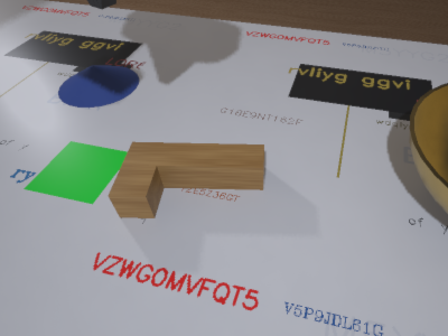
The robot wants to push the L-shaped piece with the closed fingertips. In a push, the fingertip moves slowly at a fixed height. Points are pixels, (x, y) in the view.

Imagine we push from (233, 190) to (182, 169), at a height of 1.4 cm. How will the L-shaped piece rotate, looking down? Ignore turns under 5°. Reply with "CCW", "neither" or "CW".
CCW
